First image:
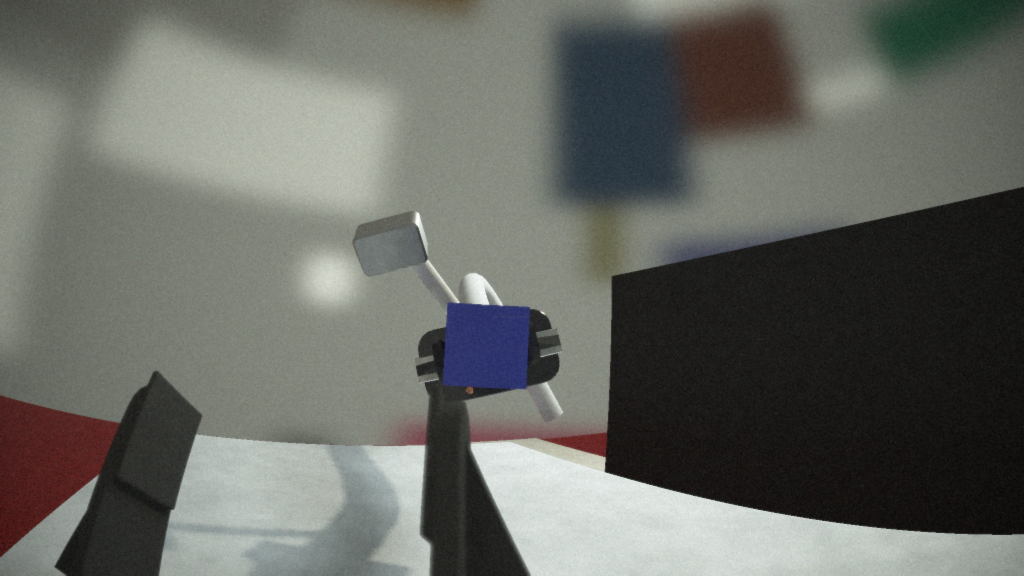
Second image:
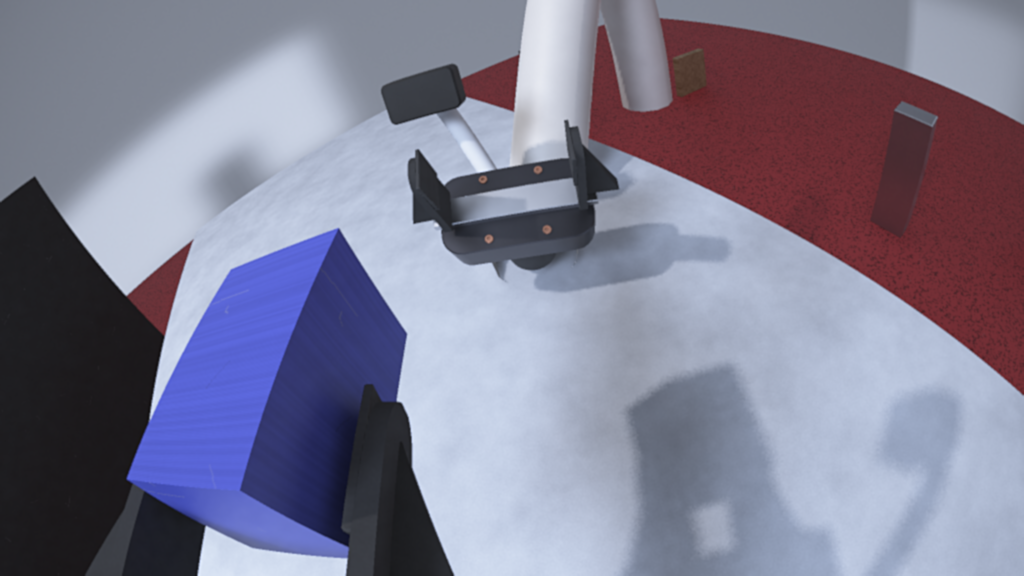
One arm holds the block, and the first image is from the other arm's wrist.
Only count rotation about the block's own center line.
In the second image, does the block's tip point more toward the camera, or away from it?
Away

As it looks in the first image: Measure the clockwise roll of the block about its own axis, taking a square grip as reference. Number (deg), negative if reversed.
15.4

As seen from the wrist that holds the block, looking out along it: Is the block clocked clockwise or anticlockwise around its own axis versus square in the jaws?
Anticlockwise
